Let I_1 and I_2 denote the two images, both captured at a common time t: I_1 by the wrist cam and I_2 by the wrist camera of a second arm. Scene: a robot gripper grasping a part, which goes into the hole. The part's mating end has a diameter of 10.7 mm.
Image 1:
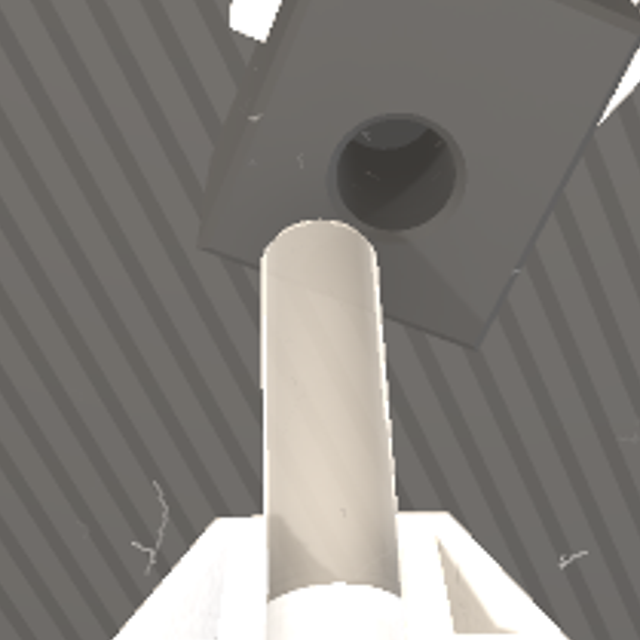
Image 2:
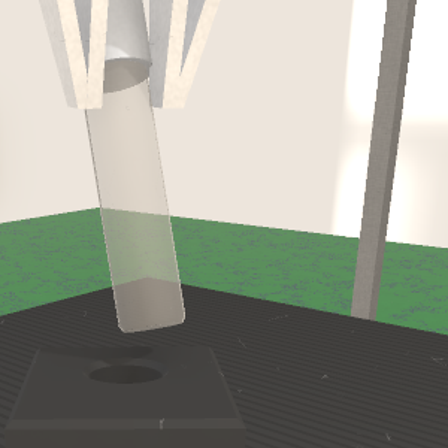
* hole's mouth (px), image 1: [396, 179]
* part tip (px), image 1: [318, 257]
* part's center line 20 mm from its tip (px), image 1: [326, 424]
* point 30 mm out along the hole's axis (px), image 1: [416, 328]
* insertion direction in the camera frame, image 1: [0.02, -0.49, 0.87]
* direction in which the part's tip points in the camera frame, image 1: [-0.01, -0.76, 0.65]
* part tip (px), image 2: [153, 327]
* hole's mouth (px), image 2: [125, 370]
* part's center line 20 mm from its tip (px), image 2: [133, 203]
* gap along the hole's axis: 4.5 mm
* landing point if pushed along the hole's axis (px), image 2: [152, 354]
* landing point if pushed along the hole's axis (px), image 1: [318, 237]

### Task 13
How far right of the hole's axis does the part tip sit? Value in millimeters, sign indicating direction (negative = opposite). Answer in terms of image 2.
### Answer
4.3

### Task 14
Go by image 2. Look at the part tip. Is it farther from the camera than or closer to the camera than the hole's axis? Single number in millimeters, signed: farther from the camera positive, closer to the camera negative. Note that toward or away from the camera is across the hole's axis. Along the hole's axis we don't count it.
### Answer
8.3

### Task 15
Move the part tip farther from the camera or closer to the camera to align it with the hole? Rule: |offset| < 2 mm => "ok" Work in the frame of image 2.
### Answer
closer

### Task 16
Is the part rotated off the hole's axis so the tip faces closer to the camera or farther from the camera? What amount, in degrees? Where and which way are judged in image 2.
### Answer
17° closer

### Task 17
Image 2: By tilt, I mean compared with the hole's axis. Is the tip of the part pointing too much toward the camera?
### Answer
Yes

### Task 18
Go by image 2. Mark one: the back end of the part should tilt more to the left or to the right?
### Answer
right

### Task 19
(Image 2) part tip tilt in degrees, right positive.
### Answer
9

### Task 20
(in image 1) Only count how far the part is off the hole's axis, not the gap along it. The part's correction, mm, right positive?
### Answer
7.7 mm

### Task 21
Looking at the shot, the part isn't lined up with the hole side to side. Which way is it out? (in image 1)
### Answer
Left
